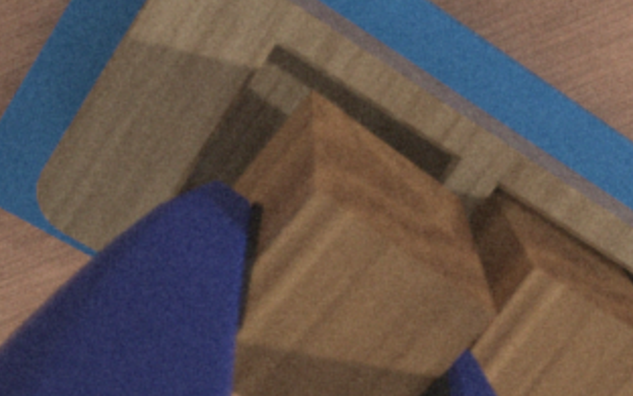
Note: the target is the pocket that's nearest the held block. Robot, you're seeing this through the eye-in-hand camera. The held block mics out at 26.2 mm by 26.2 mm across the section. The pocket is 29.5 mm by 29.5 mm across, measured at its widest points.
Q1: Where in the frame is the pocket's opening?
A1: (309,189)
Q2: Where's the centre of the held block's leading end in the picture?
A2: (329,213)
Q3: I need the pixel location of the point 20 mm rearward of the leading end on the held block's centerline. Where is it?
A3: (333,282)
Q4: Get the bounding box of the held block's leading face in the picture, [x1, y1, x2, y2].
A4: [197, 88, 460, 326]
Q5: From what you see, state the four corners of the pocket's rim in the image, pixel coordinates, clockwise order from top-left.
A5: (275,44), (454,159), (339,320), (161,220)
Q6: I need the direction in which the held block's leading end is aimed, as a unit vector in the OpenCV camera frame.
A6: [-0.11, -0.44, 0.89]
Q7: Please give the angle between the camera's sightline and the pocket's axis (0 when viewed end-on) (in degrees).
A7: 20
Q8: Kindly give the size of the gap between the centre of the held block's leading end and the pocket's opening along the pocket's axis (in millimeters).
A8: 1
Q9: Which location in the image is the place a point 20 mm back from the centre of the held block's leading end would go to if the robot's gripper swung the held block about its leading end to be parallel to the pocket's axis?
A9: (336,271)
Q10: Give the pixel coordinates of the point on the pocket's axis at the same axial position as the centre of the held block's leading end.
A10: (309,193)
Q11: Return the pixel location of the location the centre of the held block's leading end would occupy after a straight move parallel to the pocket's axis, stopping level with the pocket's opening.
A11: (329,210)
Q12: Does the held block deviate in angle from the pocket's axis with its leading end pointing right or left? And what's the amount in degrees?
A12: 1° right
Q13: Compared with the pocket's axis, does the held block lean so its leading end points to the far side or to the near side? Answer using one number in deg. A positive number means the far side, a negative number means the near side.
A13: -4
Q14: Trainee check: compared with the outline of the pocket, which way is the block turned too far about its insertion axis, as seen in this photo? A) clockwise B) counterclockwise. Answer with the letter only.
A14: A
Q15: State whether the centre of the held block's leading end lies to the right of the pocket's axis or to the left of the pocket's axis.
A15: Right
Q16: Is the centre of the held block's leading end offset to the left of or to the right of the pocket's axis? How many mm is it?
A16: 3 mm right
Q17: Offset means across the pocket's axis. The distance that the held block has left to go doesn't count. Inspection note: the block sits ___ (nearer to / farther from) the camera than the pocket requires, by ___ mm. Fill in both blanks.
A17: Farther from, 3 mm
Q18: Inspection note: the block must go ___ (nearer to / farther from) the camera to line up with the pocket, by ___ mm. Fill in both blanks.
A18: Nearer to, 3 mm
